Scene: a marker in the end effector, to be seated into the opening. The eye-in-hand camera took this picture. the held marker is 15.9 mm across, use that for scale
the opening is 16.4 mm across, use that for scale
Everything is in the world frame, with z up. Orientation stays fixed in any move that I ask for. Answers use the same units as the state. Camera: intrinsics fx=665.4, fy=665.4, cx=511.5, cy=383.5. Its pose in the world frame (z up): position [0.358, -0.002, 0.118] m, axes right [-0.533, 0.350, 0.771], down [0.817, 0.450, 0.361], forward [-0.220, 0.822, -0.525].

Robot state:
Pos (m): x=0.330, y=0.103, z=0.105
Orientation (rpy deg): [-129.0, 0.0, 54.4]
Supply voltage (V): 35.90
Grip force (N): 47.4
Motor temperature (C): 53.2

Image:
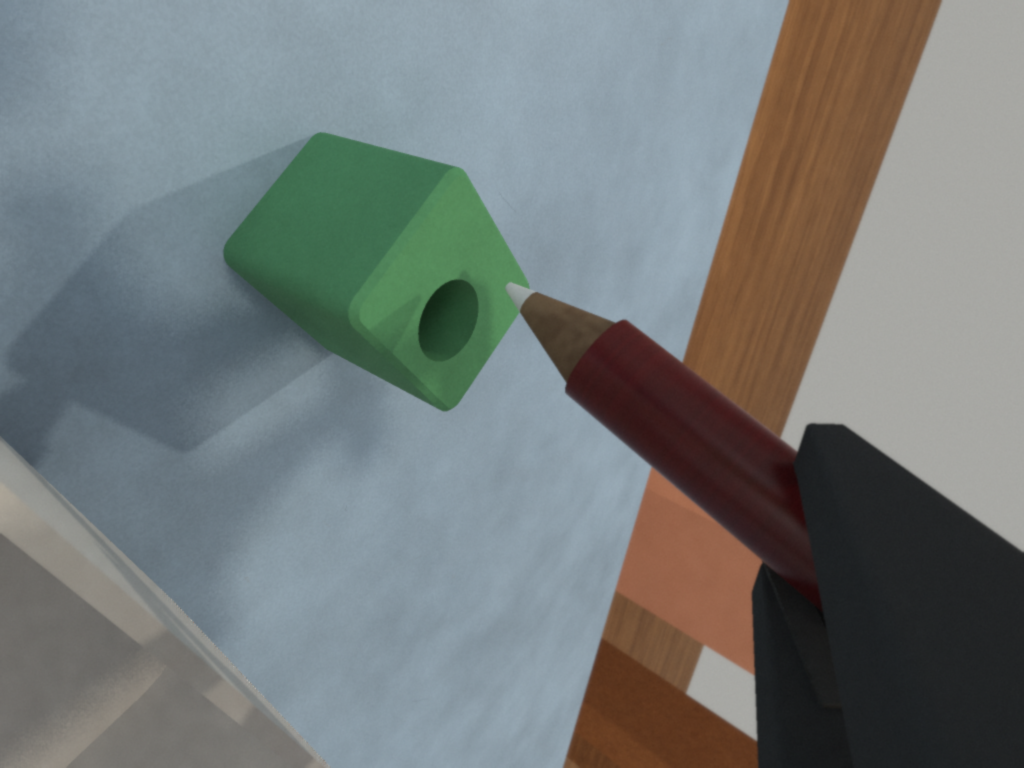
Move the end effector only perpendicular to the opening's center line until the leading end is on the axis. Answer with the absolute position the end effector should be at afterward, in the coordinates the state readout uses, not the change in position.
x=0.338, y=0.109, z=0.105
